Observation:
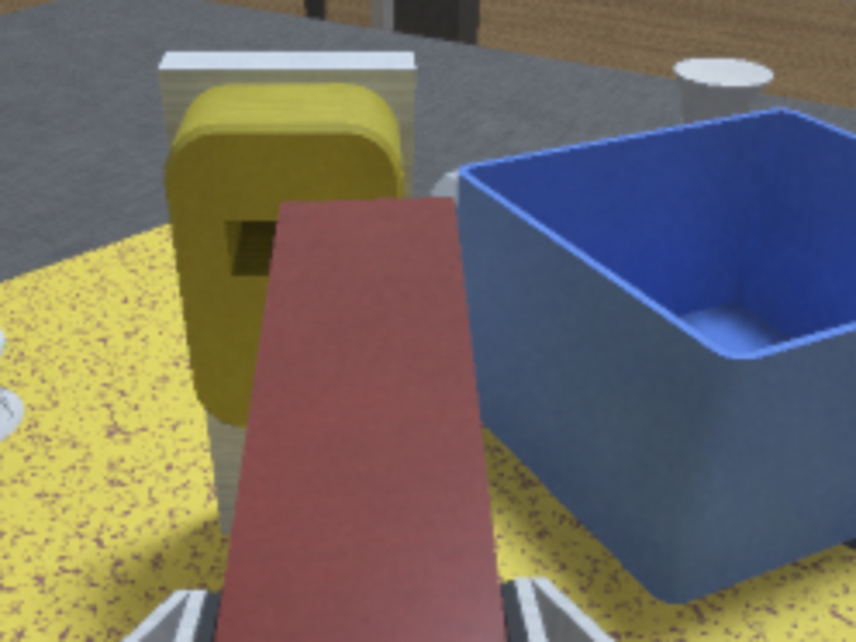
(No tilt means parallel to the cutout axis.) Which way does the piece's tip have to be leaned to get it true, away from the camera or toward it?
Away

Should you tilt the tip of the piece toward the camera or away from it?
away

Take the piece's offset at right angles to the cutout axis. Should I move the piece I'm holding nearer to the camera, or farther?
I should move it farther.

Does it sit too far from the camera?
No.

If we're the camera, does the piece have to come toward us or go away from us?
away from us

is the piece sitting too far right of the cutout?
yes

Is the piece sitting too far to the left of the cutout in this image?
No

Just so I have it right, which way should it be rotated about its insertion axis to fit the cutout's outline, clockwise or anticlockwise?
Clockwise
